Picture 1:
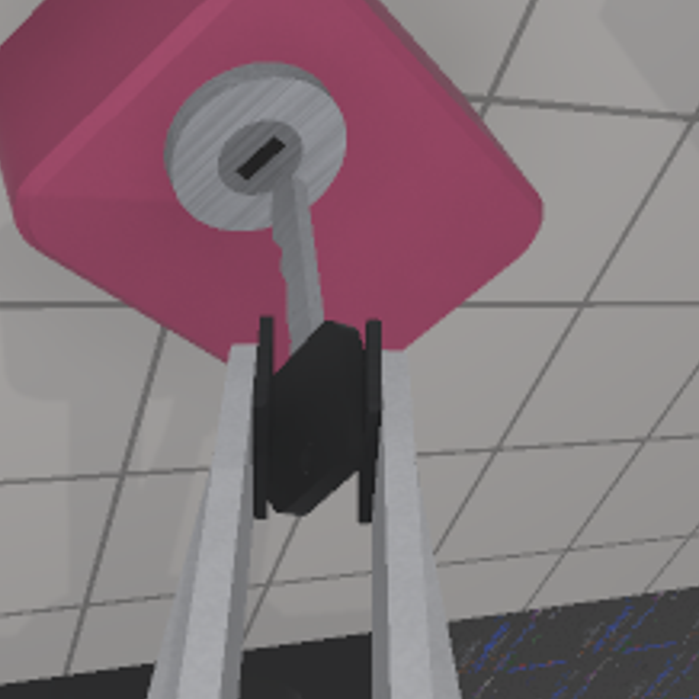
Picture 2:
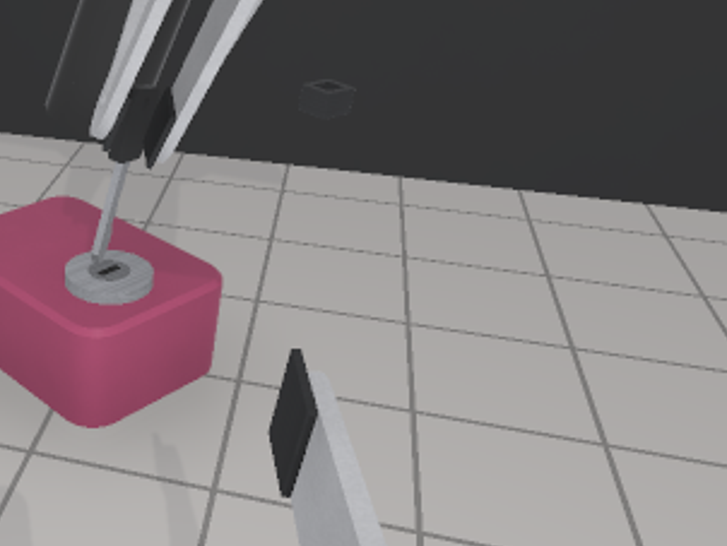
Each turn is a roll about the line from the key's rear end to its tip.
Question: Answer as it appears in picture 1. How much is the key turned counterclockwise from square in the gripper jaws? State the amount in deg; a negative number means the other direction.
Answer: -30
